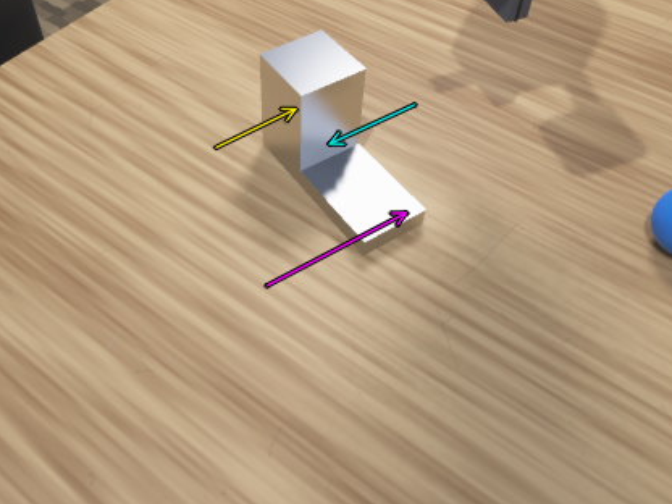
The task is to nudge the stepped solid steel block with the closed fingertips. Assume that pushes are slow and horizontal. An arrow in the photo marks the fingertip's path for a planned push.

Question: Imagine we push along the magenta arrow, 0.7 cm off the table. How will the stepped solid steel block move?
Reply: It slides, and turns counterclockwise by about 30° (seen from above).
